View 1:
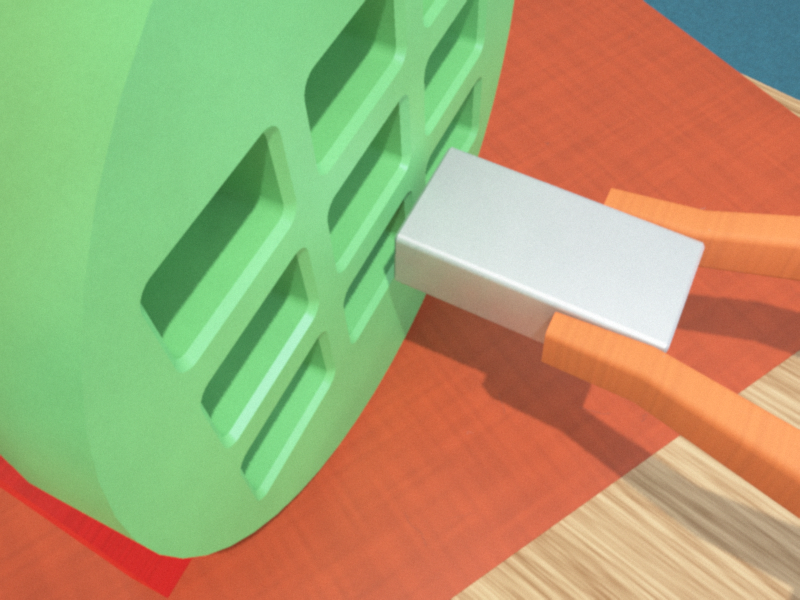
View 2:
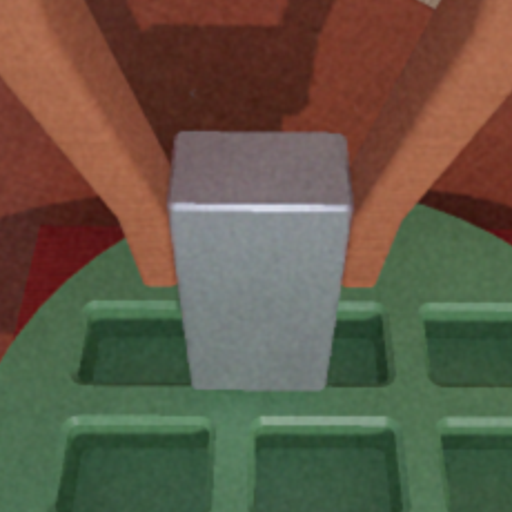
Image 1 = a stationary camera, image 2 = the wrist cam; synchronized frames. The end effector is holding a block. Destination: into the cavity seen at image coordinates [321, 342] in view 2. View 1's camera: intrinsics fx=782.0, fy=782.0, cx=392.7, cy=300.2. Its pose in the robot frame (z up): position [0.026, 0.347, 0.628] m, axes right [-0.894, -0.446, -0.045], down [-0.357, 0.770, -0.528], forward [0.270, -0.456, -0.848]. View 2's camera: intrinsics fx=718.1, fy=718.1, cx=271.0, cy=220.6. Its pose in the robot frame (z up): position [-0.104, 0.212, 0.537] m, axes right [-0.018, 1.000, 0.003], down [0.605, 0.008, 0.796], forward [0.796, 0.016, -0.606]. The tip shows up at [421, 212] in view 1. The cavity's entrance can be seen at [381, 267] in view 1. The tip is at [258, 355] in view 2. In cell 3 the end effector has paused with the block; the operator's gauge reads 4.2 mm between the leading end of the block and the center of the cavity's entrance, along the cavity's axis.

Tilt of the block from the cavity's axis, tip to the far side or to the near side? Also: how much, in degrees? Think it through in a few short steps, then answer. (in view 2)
If it were straight, the block would be seen about 27° from end-on
It's seen about 30° from end-on
Its tail end leans 30 - 27 = 3° to the far side, so its tip points to the near side
So: near side, 3°
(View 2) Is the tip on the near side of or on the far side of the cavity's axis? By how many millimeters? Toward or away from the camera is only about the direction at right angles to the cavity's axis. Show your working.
View 2: tip at [258, 355], cavity at [321, 342]
View 1: tip at [421, 212], cavity at [381, 267]
Let g be the gap along the axis, d the offset away from view 2's camera, and s the offset to the right in view 2
s ≈ -18.7 mm
In view 2 it looks -6.9 mm out along the axis: 0.47 g + 0.88 d + 0.08 s = -6.9
In view 1 it looks 5.2 mm out along the axis: 0.95 g + 0.24 d - 0.17 s = 5.2
Solving: g = 4.3 mm, d = -8.4 mm
So: near side, 8.4 mm
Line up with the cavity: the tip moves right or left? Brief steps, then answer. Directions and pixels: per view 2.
Tip at [258, 355], cavity at [321, 342]
Gap along the axis ≈ 4.2 mm
Pushed straight in, it lands at [258, 361]
Its miss has a component of 60.3 px left
Scale that way ≈ 3.23 px/mm
Offset = 60.3 / 3.23 = 18.7 mm
So: right
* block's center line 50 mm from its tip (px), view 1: [574, 275]
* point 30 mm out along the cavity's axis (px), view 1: [472, 302]
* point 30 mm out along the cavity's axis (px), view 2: [328, 291]
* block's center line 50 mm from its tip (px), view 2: [259, 252]
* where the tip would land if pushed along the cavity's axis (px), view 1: [408, 208]
